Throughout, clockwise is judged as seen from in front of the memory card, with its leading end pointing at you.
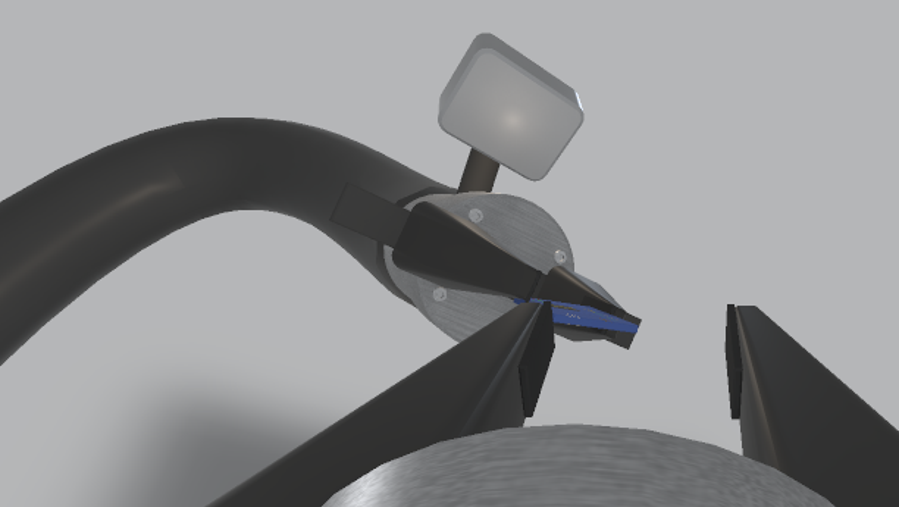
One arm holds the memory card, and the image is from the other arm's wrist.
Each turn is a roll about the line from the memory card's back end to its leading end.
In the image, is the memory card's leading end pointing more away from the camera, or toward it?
Toward

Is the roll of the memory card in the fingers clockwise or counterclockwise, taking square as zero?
Counterclockwise

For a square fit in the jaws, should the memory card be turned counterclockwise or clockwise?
Clockwise
